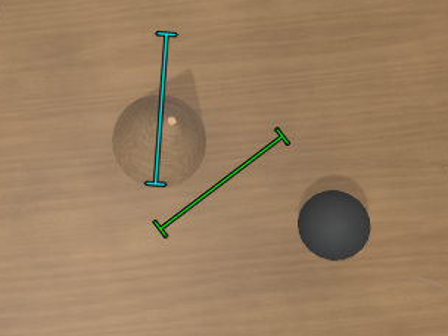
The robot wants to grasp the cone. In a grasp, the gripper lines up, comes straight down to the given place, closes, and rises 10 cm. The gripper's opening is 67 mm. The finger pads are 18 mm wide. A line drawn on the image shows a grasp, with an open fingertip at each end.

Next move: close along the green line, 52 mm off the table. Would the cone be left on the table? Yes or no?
Yes
